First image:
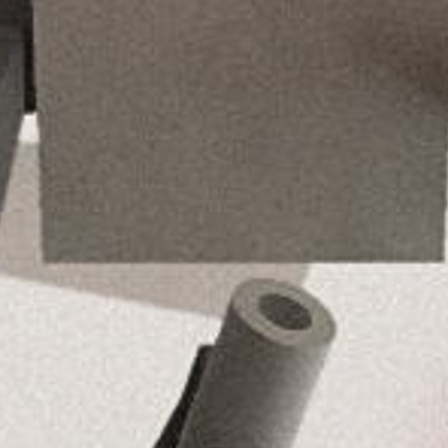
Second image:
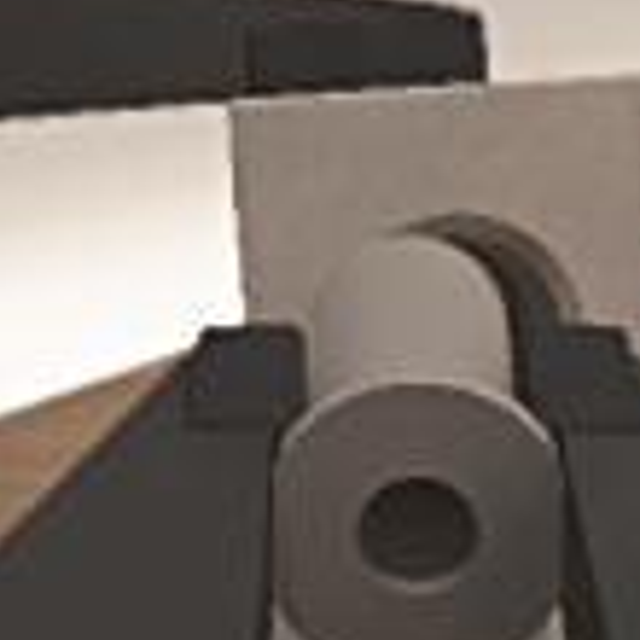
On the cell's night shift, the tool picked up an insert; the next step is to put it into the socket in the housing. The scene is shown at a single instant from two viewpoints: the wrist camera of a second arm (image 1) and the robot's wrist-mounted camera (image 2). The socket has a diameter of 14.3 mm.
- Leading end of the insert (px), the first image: [284, 312]
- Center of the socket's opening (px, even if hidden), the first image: [275, 188]
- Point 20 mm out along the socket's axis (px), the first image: [272, 336]
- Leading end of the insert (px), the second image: [406, 331]
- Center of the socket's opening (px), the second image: [460, 339]
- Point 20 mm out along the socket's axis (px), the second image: [482, 345]
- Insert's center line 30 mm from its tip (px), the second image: [416, 511]
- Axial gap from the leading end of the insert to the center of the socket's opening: 13.4 mm
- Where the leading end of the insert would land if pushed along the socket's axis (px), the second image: [396, 327]
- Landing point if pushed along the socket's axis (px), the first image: [286, 209]

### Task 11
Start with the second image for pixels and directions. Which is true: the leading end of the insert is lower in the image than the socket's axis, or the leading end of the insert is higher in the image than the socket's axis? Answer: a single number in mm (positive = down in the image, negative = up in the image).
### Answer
-0.8

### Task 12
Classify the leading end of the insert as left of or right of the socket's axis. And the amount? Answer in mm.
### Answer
Left, 4.3 mm

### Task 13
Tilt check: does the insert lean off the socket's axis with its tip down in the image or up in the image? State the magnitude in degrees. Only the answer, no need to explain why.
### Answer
Up, 18°

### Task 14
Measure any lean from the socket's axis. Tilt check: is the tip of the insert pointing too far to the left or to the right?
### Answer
right

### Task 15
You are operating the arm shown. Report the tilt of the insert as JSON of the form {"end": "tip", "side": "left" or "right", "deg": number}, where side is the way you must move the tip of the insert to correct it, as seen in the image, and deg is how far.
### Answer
{"end": "tip", "side": "left", "deg": 2}
